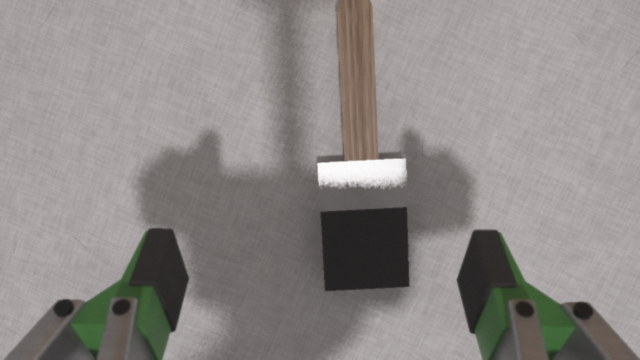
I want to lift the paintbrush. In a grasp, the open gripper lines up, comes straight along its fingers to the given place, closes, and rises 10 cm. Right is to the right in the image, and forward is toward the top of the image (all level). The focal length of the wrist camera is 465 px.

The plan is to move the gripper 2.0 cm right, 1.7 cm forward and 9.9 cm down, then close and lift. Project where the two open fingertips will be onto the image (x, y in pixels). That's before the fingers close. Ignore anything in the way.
(274, 168) and (446, 169)

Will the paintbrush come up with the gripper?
Yes

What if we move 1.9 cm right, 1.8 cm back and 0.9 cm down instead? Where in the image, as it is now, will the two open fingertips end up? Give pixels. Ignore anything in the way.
(245, 297) and (507, 299)

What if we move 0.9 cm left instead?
(153, 254) and (435, 255)
